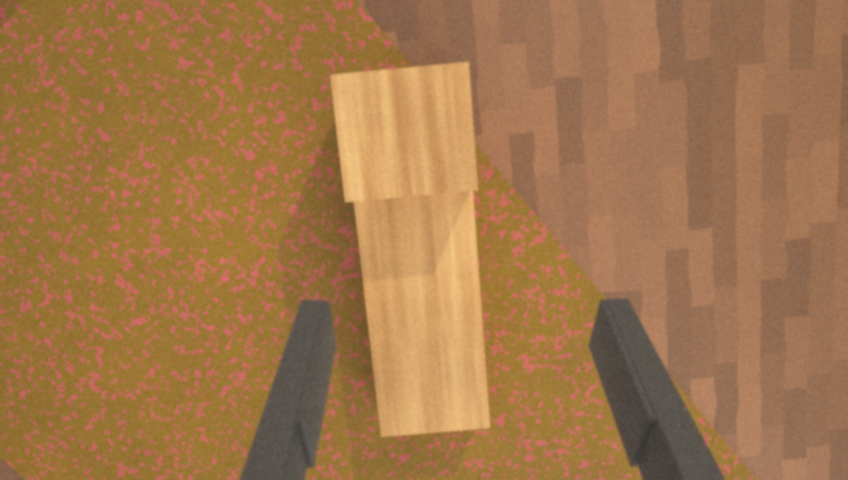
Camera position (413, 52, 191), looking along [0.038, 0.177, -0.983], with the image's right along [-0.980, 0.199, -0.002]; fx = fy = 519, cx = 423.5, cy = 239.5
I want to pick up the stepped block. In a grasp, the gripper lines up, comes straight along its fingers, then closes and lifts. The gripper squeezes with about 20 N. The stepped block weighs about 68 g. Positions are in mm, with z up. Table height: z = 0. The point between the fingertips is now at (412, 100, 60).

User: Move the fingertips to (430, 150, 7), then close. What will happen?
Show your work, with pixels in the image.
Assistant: Open fingertips: (343, 407) and (523, 406)
Their height above the table: 7 mm
Way in: clear.
The fingers overlap it by 12 mm from their tips.
Width at the pads: 40 mm
Once gripped, the pads press on it head-on.
Weight: about 68 g
Center of mass: (417, 233)
The pads can hold that.
Answer: It's held firmly, and lifts cleanly.

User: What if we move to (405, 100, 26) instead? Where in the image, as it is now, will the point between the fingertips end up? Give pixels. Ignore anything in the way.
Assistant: (477, 284)

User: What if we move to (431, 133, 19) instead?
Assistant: (420, 381)

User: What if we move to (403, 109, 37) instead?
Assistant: (494, 319)
